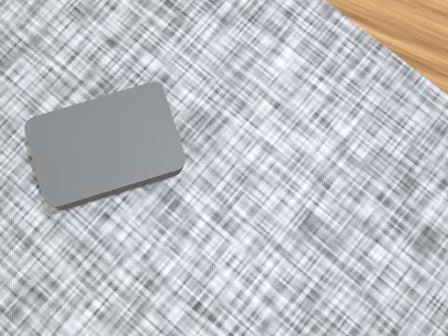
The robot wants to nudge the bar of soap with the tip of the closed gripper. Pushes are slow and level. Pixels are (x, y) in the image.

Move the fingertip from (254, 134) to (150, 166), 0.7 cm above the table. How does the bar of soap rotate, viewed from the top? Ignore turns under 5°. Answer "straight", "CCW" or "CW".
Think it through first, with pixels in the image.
In the image, it goes mostly left.
The center of mass is at (106, 147).
The push's line passes below the center of mass.
Pushing left, below the center of mass, turns it clockwise.
Answer: CW
